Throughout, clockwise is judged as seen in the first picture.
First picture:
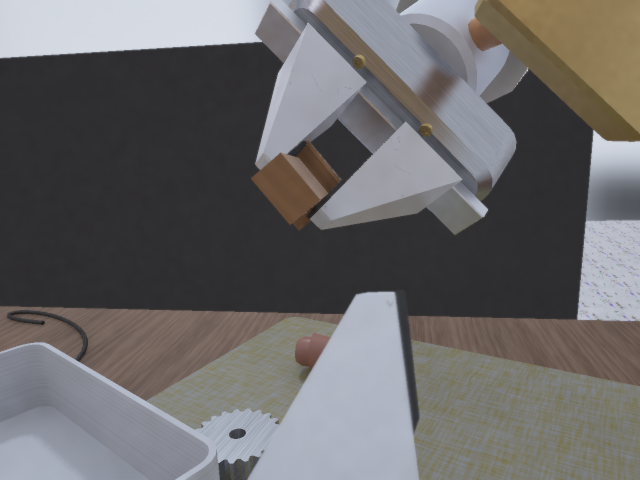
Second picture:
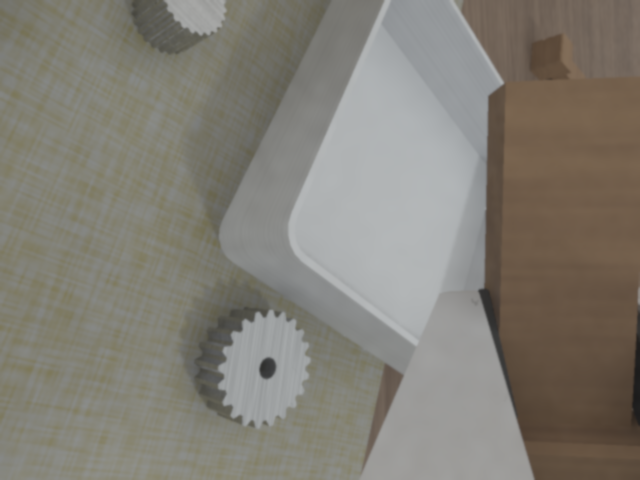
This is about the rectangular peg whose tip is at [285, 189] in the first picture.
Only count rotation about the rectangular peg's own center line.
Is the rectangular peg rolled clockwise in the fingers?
yes

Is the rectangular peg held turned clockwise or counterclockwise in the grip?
clockwise
